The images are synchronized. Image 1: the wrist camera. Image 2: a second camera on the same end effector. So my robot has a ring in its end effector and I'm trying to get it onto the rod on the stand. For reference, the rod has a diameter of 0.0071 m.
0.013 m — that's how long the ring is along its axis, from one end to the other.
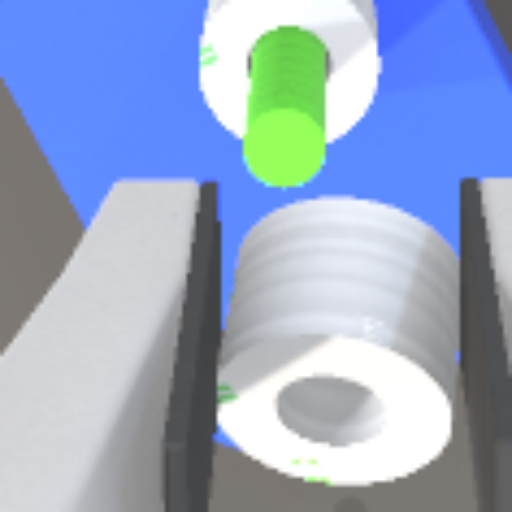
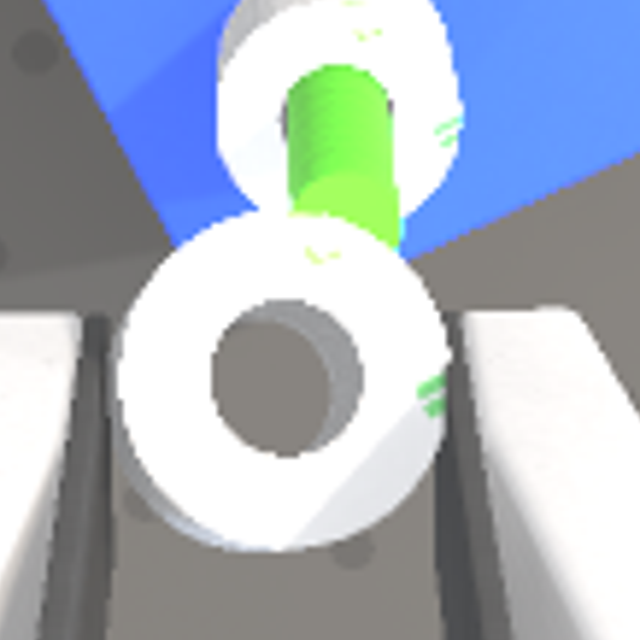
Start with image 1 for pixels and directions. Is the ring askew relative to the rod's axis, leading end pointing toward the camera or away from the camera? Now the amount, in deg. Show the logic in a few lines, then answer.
Leading end at x=351, y=271
10 mm back along its center line: x=335, y=380
If it were straight, that would be at x=352, y=329
The difference has a component of 58.2 px away from the camera
At about 12.98 px/mm, that's 58.2 / 12.98 = 4.5 mm
Its back end leans asin(4.5 / 10) = 27° that way, so its leading end points toward the camera
Final answer: 27° toward
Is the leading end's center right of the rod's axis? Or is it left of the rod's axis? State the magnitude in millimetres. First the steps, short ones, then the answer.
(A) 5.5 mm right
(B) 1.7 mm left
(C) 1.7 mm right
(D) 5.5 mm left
Leading end at x=351, y=271, rod at x=284, y=148
Gap along the axis ≈ 26.1 mm
Pushed straight on, it lands at x=348, y=146
Its miss has a component of 64.1 px right
Scale that way ≈ 11.63 px/mm
Offset = 64.1 / 11.63 = 5.5 mm
Final answer: A
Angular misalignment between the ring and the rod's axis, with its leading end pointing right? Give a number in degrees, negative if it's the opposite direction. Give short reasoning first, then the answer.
Leading end at x=351, y=271
10 mm back along its center line: x=335, y=380
If it were straight, that would be at x=352, y=329
The difference has a component of 15.0 px left
At about 14.01 px/mm, that's 15.0 / 14.01 = 1.1 mm
Its back end leans asin(1.1 / 10) = 6° that way, so its leading end points right
Final answer: 6
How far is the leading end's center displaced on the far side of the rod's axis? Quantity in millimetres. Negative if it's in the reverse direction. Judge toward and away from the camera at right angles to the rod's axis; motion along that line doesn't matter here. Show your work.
Image 1: leading end at x=351, y=271, rod at x=284, y=148
Image 2: leading end at x=258, y=393, rod at x=346, y=226
Let g be the gap along the axis, d the offset away from image 1's camera, and s the offset to the right in image 1
s ≈ 5.5 mm
In image 1 it looks 8.8 mm out along the axis: 0.36 g + 0.93 d - 0.04 s = 8.8
In image 2 it looks 8.8 mm out along the axis: 0.34 g - 0.93 d - 0.09 s = 8.8
Solving: g = 26.2 mm, d = -0.4 mm
Final answer: -0.4
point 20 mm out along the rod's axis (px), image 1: x=279, y=241
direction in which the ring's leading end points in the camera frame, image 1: [0.12, -0.62, 0.77]
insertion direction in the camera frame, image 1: [0.00, -0.21, 0.98]
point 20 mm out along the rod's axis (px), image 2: x=355, y=347
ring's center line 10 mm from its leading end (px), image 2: x=280, y=380
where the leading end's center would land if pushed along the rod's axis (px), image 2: x=258, y=229
